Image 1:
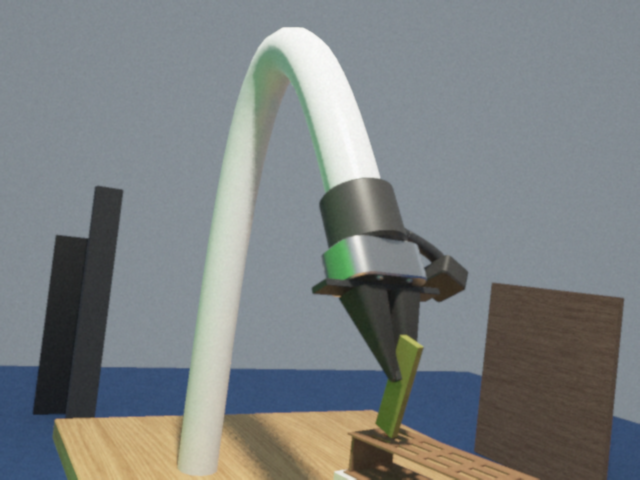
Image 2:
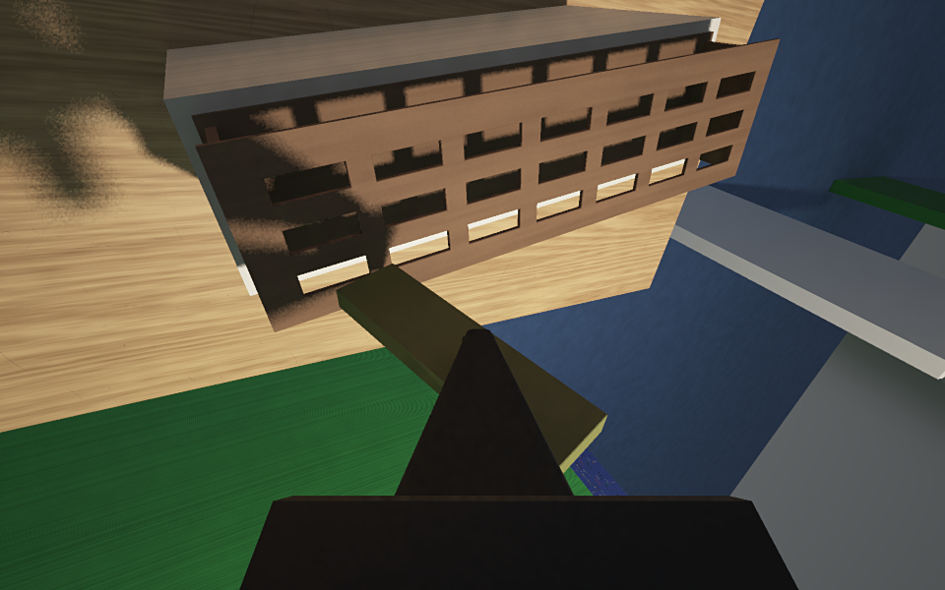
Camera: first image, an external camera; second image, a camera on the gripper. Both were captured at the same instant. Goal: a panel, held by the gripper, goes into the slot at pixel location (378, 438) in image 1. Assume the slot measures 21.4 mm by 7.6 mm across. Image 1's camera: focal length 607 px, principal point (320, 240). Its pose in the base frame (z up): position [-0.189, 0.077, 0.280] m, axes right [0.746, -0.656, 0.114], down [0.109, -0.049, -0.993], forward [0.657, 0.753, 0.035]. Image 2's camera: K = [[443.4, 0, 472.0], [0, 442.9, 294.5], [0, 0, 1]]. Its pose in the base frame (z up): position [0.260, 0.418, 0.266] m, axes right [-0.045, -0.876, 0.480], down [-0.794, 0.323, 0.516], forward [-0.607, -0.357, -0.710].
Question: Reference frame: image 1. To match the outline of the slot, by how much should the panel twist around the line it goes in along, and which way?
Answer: Anticlockwise, 2.9°.

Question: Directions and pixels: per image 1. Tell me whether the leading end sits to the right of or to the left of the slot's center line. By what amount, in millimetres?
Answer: 5 mm right

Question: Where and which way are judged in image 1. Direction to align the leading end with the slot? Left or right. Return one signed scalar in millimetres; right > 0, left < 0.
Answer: -5

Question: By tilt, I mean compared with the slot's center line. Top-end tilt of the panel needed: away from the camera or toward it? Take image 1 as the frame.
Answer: The top end needs tilting 14.4° away from the camera.

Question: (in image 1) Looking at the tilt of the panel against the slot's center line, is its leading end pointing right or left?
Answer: left

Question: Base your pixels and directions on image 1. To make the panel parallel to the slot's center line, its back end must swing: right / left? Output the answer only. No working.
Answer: left

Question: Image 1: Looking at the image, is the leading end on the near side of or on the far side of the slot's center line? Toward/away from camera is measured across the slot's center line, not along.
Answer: near side

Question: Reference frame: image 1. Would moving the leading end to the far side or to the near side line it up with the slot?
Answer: far side
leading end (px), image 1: (385, 430)
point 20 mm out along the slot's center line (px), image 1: (381, 413)
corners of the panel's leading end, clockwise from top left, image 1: (374, 424), (380, 422), (397, 437), (391, 438)
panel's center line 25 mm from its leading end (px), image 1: (394, 402)
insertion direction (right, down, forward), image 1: [-0.11, 0.99, -0.03]
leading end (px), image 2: (366, 284)
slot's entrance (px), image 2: (336, 275)
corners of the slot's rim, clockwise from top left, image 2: (297, 276), (366, 255), (371, 275), (304, 296)
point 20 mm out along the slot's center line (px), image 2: (354, 310)
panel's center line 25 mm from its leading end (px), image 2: (419, 325)
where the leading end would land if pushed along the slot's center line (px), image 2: (357, 270)
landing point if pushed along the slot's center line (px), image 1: (384, 441)

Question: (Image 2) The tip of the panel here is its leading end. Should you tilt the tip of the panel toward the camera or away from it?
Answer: away

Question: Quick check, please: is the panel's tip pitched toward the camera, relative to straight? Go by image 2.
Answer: Yes

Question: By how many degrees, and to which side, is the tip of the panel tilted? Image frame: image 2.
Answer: 14.7° to the left

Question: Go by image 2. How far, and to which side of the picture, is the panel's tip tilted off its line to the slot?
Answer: 14.7° to the left

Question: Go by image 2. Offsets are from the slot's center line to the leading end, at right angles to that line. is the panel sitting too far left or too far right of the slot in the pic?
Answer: too far right

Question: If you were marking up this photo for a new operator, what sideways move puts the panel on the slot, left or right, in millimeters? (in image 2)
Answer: Left, 7 mm
